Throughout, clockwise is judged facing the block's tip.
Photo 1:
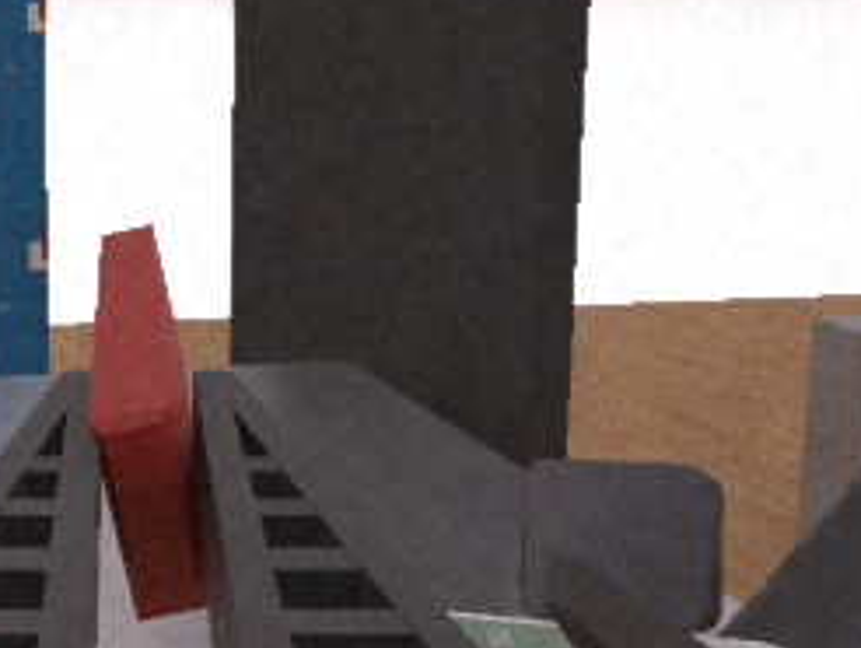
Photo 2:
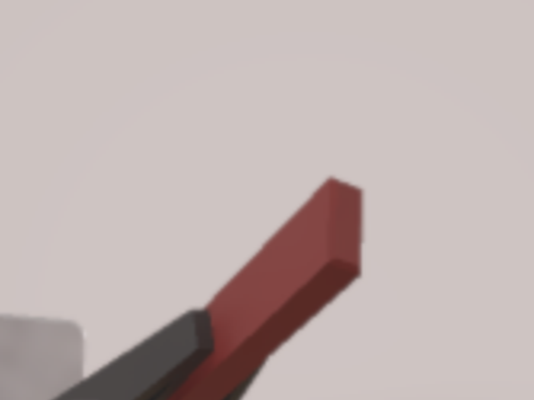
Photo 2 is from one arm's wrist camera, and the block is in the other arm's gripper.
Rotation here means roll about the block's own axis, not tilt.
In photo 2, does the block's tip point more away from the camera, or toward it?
toward
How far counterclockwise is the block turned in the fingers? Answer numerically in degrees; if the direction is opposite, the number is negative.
-13
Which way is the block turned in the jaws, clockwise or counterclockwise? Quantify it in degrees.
13° clockwise
